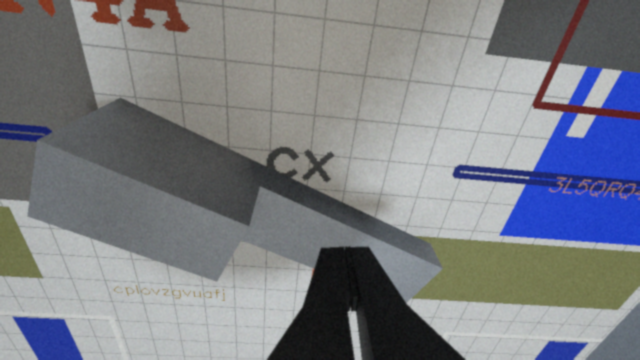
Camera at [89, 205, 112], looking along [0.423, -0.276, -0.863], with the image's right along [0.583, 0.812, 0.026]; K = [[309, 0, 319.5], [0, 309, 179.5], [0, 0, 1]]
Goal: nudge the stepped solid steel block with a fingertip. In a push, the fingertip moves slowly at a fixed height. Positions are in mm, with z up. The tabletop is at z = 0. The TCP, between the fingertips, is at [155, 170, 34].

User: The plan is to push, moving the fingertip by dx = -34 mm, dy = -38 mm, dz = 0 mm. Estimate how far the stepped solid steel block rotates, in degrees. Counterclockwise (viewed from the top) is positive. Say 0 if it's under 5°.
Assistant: 0

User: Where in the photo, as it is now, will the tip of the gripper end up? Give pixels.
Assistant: [189, 243]

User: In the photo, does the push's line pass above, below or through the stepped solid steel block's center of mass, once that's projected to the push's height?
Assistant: Through it

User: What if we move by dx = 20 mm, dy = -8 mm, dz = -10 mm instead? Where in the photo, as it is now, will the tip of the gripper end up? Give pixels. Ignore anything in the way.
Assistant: [353, 275]

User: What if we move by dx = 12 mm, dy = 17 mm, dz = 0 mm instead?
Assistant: [406, 251]

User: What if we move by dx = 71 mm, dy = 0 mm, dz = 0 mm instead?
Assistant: [433, 349]

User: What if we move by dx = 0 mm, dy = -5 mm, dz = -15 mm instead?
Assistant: [329, 232]
